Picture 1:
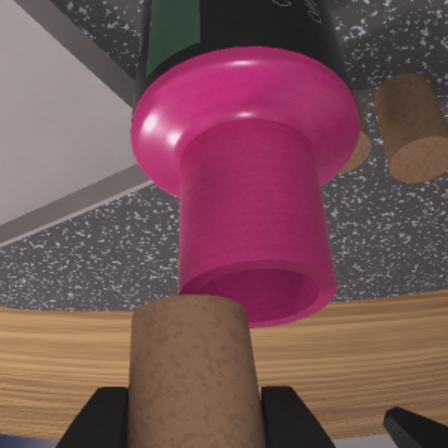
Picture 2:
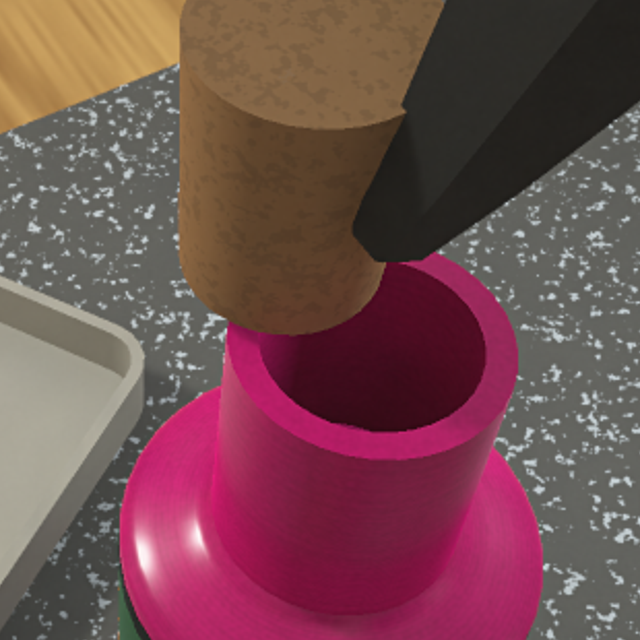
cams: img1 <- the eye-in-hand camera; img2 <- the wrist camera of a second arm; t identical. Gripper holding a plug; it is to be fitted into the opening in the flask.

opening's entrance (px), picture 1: (257, 298)
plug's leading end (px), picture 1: (189, 318)
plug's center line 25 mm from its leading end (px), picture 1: (195, 437)
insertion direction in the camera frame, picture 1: [0.00, -0.70, 0.72]
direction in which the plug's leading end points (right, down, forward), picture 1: [-0.05, -0.70, 0.71]
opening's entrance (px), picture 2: (370, 340)
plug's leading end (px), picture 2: (280, 253)
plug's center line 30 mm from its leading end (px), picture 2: (312, 58)
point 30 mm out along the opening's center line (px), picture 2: (415, 143)
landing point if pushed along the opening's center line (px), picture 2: (278, 269)
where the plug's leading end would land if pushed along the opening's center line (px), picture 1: (189, 306)

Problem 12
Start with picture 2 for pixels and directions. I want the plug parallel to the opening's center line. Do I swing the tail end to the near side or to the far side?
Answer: far side

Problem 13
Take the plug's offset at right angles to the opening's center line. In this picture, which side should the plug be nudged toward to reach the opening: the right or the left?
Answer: It should be nudged toward the right.

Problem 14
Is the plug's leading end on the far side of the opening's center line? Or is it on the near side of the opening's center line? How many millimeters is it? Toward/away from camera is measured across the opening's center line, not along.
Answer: far side, 8.4 mm
